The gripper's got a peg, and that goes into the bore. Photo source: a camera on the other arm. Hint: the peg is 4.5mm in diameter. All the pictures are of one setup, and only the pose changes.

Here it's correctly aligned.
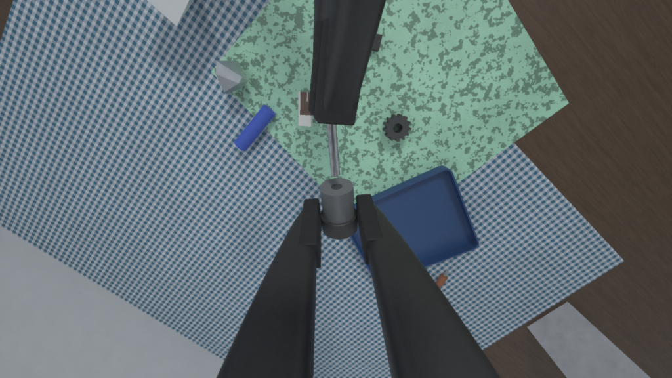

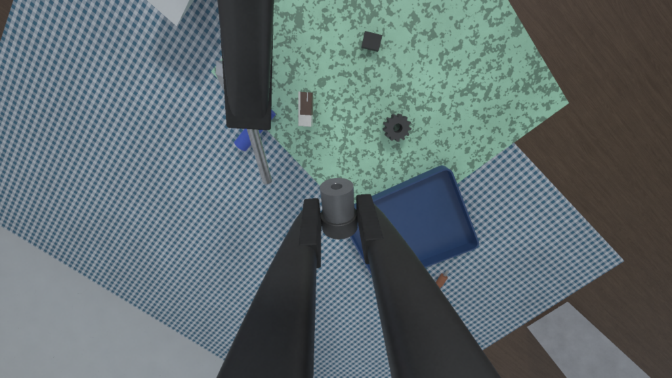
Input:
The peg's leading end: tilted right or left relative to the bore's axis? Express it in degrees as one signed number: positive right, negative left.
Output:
2

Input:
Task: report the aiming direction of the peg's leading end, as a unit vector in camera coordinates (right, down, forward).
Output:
[0.11, 0.86, 0.50]

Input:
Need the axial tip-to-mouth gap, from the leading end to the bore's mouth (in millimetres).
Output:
10 mm

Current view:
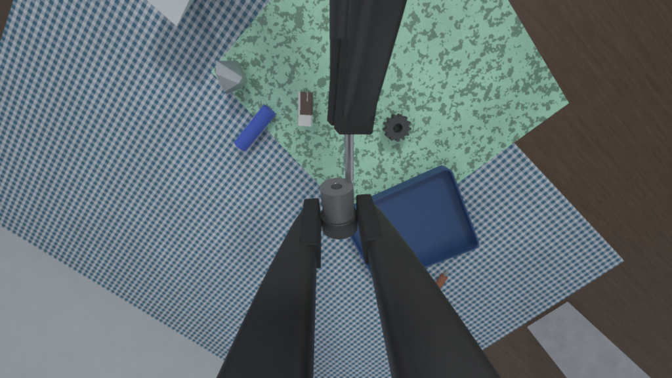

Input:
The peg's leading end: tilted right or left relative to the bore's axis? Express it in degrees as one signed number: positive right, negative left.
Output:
-2

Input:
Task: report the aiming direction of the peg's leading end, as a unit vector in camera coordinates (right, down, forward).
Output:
[0.03, 0.84, 0.54]

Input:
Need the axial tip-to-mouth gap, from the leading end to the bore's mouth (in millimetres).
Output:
0 mm

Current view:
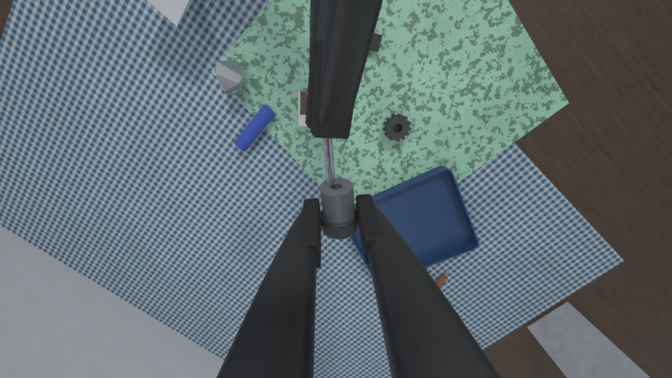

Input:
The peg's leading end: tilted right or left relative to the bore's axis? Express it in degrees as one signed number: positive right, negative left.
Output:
-1

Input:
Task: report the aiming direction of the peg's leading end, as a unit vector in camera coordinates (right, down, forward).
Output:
[0.06, 0.85, 0.53]

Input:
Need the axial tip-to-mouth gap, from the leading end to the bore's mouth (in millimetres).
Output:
0 mm

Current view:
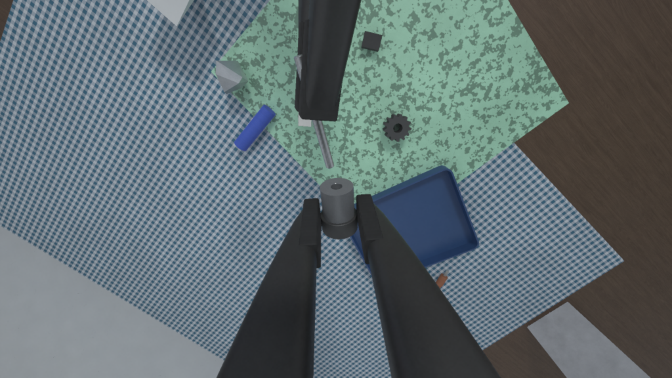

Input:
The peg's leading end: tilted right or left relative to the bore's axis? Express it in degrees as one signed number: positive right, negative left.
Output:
9

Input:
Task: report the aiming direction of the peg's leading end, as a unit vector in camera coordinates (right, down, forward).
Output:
[0.23, 0.79, 0.57]

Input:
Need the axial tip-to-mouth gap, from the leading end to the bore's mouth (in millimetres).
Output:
7 mm

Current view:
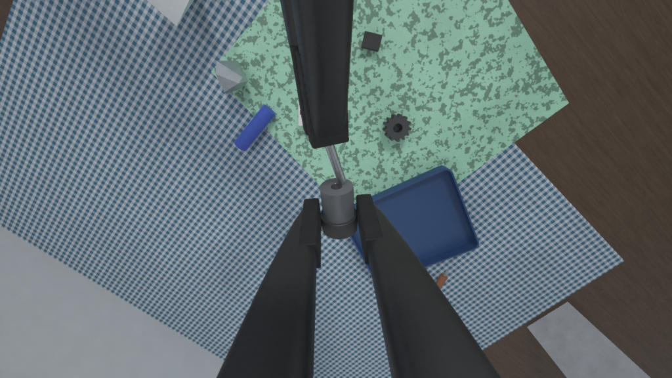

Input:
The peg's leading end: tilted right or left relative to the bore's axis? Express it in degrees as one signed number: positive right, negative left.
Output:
12

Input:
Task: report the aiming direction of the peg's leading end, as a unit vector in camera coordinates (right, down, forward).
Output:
[0.27, 0.71, 0.65]

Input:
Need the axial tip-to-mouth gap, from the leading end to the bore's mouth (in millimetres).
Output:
1 mm

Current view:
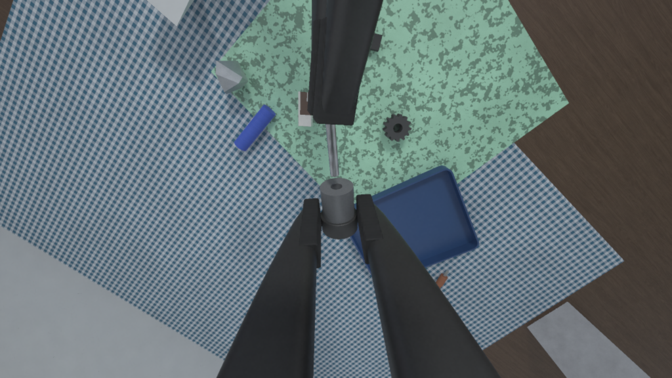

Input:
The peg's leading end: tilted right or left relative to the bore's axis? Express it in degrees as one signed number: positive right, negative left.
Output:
0

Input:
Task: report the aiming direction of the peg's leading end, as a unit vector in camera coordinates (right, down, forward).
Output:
[0.07, 0.84, 0.54]

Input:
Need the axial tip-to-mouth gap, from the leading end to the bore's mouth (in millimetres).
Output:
7 mm

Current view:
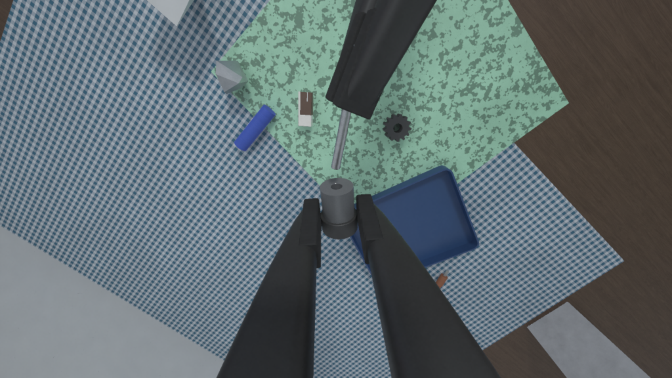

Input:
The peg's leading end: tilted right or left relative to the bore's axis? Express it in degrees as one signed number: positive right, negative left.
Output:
-15

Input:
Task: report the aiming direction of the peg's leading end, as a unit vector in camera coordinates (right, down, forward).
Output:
[-0.18, 0.88, 0.45]

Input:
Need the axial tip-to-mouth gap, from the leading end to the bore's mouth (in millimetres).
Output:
11 mm
